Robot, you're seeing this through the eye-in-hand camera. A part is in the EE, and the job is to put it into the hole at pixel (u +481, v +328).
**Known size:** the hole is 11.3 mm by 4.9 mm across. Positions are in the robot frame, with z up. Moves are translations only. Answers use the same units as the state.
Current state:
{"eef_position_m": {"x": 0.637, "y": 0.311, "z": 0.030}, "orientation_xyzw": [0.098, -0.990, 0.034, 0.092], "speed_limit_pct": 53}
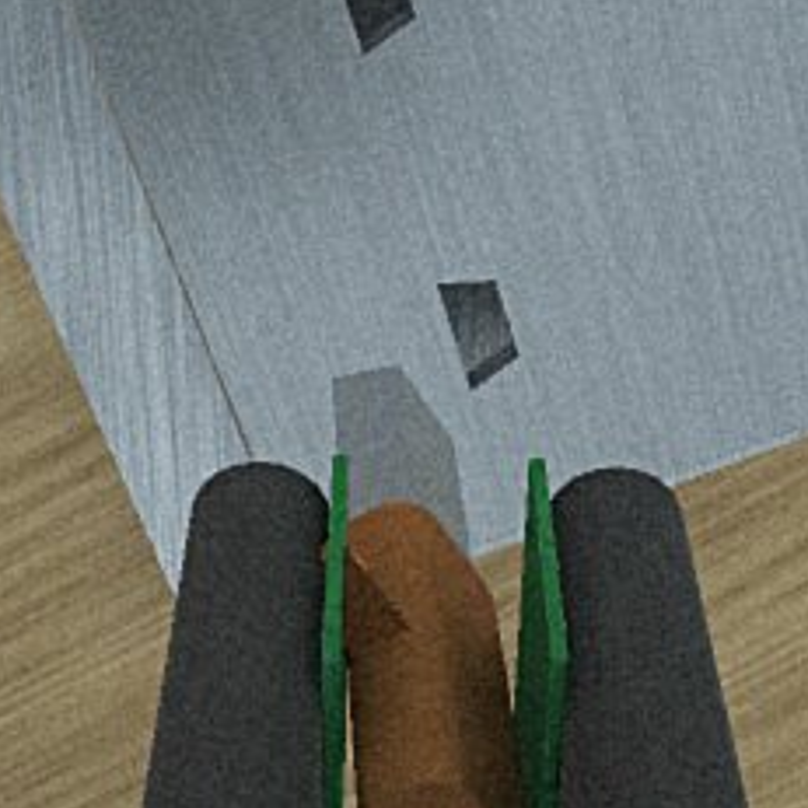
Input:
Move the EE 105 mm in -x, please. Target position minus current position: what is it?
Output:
{"x": -0.105, "y": 0.000, "z": 0.000}
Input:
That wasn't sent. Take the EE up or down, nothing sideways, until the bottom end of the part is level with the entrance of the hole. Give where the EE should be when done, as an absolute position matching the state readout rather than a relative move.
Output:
{"x": 0.637, "y": 0.311, "z": 0.001}
